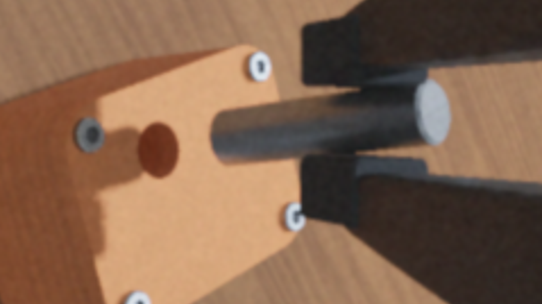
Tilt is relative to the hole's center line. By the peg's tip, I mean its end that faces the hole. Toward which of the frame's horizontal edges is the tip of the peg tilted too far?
Toward the bottom edge
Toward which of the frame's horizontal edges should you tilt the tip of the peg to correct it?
Toward the top edge
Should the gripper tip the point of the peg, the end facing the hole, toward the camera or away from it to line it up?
Away from it
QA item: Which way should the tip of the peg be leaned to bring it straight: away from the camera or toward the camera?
The tip should be leaned 5° away from the camera.
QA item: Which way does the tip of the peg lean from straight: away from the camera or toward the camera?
The tip leans 5° toward the camera.
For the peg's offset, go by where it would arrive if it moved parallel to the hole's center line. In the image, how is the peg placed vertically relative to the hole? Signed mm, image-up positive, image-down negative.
+1.7 mm
